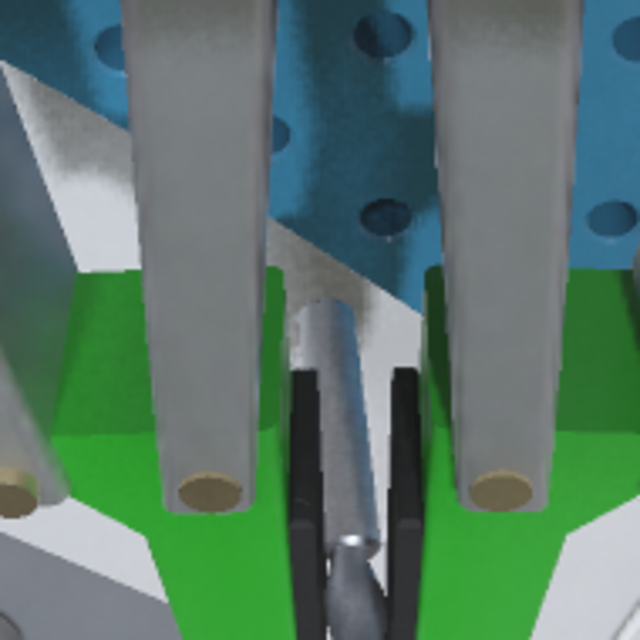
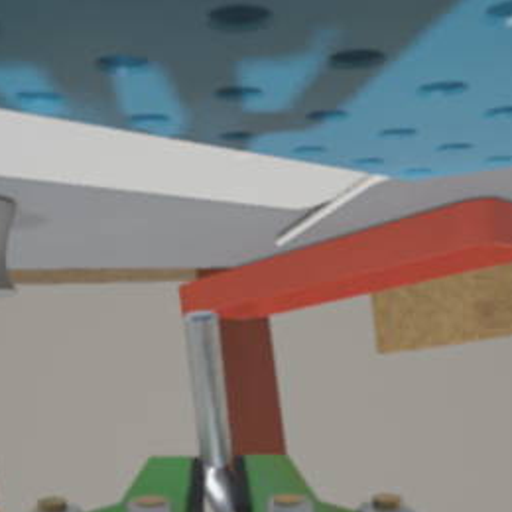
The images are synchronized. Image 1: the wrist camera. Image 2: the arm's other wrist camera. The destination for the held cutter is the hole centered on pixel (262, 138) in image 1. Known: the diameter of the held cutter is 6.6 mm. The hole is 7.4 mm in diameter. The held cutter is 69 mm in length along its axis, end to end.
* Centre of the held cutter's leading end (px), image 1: (325, 311)
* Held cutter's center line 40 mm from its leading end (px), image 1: (359, 635)
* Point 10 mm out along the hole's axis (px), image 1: (259, 187)
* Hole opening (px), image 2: (149, 119)
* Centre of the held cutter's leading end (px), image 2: (199, 313)
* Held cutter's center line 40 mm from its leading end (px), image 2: (220, 502)
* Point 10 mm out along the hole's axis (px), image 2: (151, 177)
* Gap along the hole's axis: 3.49 cm
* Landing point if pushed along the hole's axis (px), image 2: (196, 115)
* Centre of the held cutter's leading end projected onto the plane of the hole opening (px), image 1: (327, 122)

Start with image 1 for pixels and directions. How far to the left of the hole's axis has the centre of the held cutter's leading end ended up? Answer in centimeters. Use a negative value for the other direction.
-0.85

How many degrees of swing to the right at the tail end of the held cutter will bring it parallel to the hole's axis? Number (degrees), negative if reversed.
-6

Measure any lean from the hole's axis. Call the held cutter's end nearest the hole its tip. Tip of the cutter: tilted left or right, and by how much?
Left by 6°

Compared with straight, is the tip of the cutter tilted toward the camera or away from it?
The tip is tilted 8° toward the camera.

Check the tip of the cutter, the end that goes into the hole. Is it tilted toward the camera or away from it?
Toward the camera

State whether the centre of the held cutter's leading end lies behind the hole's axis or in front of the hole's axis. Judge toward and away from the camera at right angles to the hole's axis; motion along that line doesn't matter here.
In front

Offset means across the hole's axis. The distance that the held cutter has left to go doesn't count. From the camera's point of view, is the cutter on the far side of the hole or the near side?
The near side

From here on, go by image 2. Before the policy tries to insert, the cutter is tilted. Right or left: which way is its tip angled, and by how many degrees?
Left, 6 degrees

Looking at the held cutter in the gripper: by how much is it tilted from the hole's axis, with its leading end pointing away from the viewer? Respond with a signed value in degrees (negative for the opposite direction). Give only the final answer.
-9

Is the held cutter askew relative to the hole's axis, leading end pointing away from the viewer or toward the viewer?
Toward
